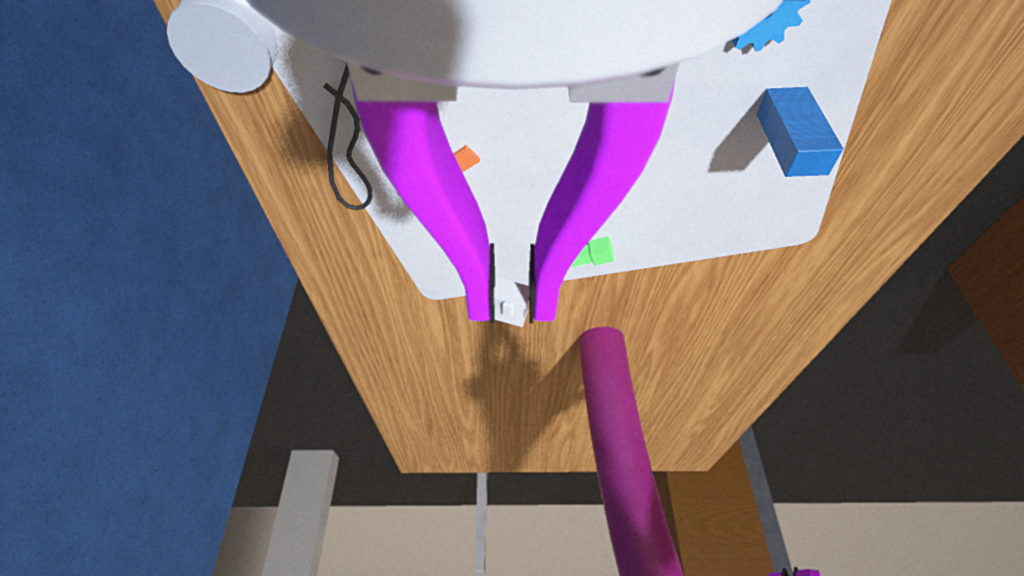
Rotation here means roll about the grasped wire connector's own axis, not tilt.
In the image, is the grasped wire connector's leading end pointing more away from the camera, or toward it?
Away
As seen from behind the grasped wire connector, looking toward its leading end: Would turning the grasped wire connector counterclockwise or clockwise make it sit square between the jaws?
Counterclockwise
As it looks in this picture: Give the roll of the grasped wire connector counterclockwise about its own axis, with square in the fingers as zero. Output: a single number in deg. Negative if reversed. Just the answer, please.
-16.8
